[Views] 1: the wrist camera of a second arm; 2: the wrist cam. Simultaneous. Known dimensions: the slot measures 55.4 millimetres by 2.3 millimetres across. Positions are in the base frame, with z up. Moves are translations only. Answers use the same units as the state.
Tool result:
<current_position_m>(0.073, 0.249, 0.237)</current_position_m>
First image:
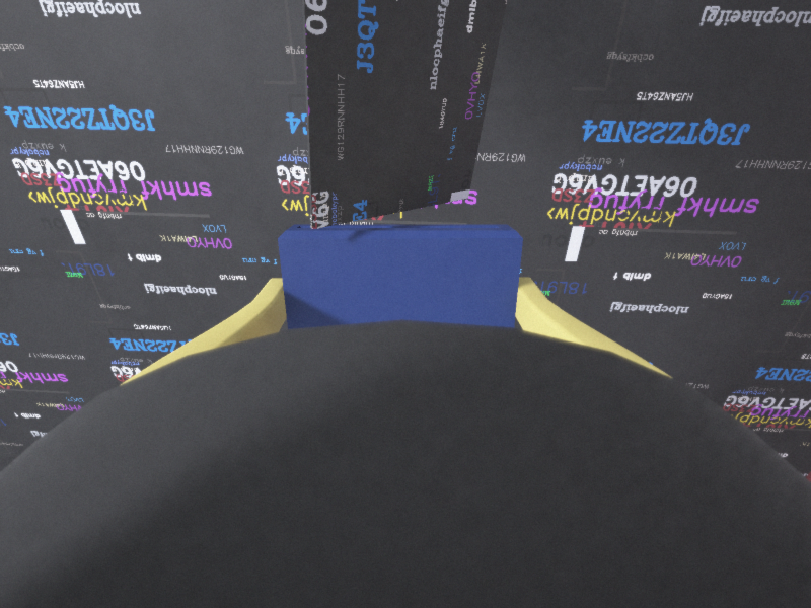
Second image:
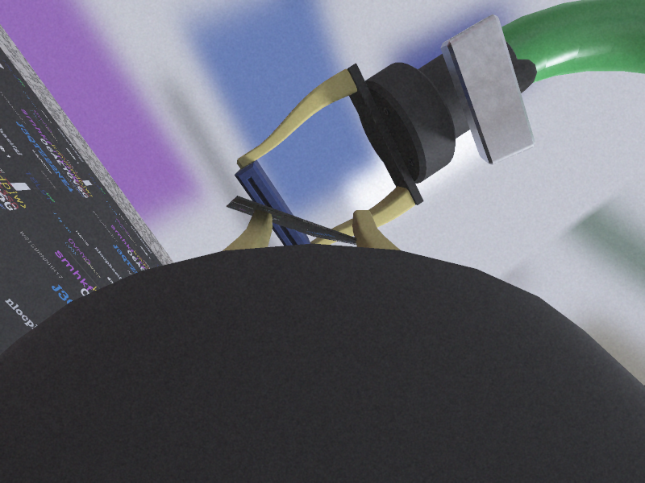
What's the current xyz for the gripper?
(0.073, 0.249, 0.237)

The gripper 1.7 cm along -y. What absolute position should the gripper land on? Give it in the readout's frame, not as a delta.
(0.073, 0.232, 0.237)
